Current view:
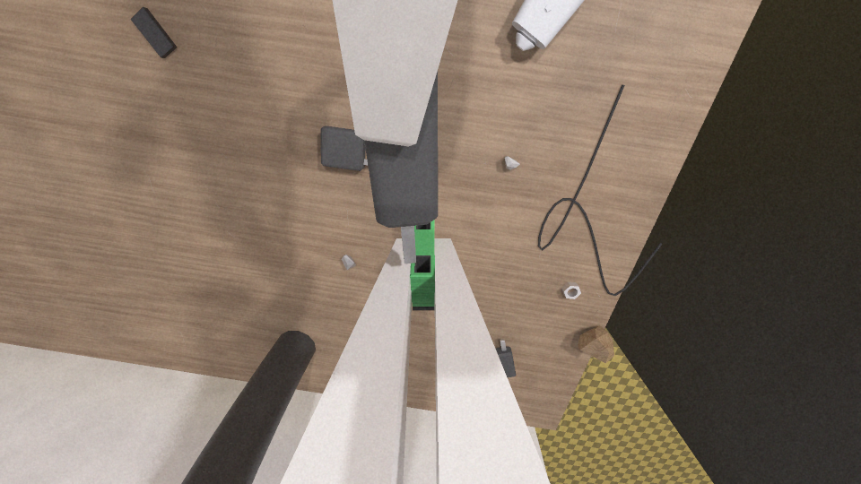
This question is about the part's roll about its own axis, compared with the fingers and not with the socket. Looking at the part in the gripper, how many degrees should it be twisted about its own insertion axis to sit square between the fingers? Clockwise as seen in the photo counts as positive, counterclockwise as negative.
8°

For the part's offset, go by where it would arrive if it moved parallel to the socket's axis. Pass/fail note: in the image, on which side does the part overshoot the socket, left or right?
Left

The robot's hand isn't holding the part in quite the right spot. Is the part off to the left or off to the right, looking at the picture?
It's off to the left.

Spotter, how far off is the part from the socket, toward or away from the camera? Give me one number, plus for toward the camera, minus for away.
+3.2 mm

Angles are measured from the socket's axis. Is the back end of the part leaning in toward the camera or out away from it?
away

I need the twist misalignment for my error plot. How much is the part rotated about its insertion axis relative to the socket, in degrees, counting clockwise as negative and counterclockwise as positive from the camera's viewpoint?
8°
